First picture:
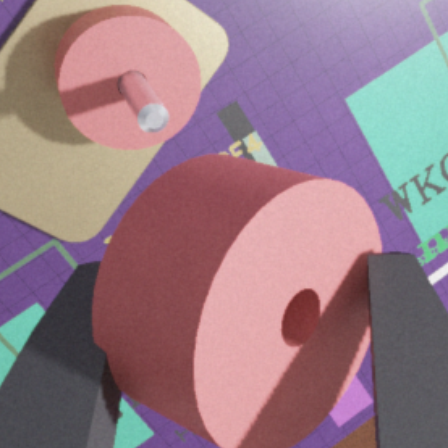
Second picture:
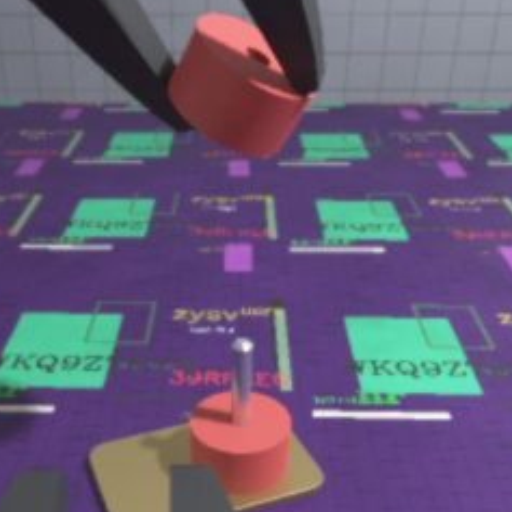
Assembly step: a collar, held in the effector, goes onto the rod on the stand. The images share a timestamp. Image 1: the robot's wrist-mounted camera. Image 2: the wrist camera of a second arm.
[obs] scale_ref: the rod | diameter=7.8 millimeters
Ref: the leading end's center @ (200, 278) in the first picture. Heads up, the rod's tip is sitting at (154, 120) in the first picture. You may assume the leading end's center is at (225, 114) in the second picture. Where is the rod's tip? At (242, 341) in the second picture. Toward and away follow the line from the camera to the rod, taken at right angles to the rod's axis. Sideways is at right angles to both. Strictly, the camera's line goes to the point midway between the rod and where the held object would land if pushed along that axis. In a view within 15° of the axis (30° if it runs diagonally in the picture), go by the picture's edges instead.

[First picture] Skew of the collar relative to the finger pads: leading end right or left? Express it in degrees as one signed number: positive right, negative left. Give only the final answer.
-51.0

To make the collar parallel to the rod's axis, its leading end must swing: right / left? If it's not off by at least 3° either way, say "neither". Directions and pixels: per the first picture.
Right

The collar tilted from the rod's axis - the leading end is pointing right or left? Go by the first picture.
Left

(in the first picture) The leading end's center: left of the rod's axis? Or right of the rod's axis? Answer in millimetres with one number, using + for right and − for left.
-6.8

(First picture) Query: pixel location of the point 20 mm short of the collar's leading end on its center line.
(296, 315)

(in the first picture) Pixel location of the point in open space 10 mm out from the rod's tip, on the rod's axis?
(161, 132)

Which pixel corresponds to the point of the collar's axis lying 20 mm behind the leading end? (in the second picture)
(257, 58)

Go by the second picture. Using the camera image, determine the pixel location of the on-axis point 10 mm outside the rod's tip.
(242, 317)

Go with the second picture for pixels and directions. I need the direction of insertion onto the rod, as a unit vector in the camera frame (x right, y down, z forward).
[0.01, 0.84, 0.54]

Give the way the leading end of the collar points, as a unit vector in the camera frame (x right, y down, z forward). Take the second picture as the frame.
[-0.45, 0.62, 0.65]

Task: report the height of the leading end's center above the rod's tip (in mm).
81.3 mm

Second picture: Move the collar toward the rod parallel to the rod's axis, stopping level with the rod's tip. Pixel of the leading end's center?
(224, 337)

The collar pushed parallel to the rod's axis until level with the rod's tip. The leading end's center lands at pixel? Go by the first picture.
(126, 128)
